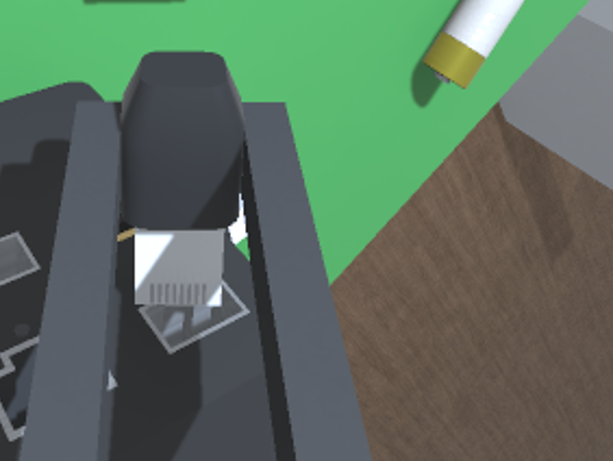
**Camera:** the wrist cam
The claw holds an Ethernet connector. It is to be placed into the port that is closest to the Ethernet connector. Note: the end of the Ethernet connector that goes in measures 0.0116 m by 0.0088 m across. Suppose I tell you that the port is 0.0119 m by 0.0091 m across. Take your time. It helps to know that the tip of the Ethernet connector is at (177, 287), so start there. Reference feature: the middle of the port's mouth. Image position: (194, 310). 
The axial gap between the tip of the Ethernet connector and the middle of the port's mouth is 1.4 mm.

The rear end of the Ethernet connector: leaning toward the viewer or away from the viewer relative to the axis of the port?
Away
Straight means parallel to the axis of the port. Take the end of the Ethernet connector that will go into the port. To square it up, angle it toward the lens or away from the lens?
Away from the lens
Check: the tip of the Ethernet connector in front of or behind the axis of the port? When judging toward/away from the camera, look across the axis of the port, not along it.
Behind
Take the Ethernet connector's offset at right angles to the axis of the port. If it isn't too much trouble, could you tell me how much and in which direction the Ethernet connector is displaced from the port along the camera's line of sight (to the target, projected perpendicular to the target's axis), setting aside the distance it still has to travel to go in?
2 mm away from the camera
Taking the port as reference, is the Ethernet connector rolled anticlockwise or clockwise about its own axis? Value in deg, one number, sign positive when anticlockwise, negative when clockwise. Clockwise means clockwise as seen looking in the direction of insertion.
-32
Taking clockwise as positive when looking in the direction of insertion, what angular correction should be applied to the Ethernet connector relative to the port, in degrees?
-32°
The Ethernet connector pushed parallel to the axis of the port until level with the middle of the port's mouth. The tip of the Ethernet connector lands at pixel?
(176, 295)
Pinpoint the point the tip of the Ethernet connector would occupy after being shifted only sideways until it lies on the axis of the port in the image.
(194, 303)
